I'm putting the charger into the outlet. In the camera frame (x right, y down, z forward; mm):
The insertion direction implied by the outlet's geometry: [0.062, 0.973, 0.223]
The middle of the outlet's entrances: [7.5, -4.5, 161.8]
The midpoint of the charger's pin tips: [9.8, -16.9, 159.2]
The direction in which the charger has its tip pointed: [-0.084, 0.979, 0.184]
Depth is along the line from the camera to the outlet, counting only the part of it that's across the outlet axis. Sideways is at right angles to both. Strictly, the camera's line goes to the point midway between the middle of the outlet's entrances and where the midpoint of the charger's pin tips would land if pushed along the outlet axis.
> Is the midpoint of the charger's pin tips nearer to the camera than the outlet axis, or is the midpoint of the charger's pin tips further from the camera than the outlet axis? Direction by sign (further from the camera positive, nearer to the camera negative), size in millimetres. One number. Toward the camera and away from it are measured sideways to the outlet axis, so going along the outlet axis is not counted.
+0.3

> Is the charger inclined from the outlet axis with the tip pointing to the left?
yes

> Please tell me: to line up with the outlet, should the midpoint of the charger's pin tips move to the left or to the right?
left

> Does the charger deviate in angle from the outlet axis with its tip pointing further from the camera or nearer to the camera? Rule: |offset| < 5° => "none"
none
